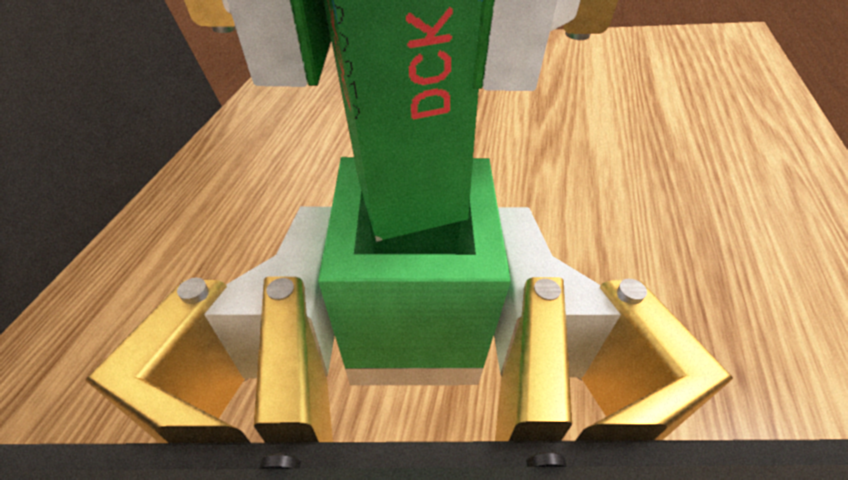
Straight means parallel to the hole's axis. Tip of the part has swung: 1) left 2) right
2
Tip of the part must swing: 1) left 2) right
1
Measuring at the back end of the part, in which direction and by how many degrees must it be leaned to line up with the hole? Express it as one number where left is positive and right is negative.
-2°
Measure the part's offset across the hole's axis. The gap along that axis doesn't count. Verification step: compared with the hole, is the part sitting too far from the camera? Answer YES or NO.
YES
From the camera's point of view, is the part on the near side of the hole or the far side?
The far side.
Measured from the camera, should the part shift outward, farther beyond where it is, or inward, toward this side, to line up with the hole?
Inward
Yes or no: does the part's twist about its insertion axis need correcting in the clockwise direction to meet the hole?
Yes
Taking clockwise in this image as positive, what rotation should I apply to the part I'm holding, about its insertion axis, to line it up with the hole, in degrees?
+16°
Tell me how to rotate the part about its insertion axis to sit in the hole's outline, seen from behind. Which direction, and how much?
Clockwise, 16 degrees
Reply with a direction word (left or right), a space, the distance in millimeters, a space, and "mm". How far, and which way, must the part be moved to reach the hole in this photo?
right 0.9 mm
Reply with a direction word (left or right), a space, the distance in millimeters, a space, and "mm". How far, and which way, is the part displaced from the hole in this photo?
left 0.9 mm
